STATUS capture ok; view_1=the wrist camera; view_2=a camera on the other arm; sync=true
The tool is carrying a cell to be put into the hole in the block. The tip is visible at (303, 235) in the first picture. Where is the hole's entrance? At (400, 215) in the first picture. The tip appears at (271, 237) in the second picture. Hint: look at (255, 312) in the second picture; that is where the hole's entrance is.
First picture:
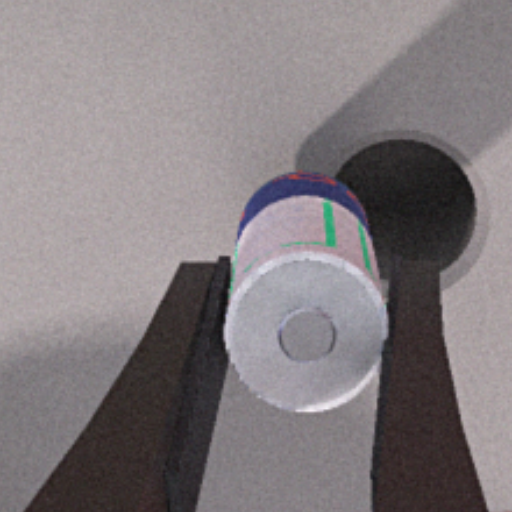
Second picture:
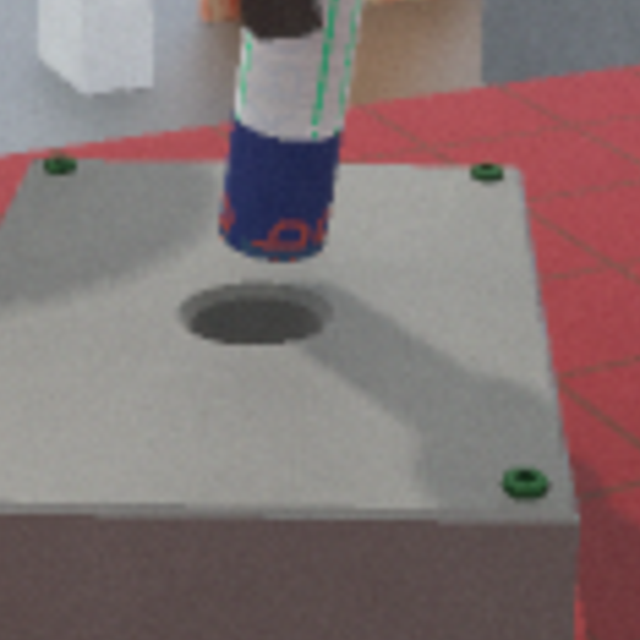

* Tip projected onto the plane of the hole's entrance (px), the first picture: (308, 217)
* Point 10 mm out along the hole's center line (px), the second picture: (255, 240)
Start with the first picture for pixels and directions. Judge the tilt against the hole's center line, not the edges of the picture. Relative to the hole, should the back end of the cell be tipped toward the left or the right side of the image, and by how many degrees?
Toward the left side, 4 degrees
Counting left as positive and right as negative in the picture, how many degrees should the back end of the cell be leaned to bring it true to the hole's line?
4°
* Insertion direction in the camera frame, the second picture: [-0.02, 0.95, 0.31]
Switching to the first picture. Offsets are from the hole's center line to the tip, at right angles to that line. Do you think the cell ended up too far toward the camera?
No
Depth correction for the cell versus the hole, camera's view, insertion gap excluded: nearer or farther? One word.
nearer
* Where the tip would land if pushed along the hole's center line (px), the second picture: (271, 282)
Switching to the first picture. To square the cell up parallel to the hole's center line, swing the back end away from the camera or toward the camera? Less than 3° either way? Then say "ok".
Away
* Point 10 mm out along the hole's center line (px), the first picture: (396, 244)
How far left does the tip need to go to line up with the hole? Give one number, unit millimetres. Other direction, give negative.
-10
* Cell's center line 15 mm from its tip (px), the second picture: (286, 136)
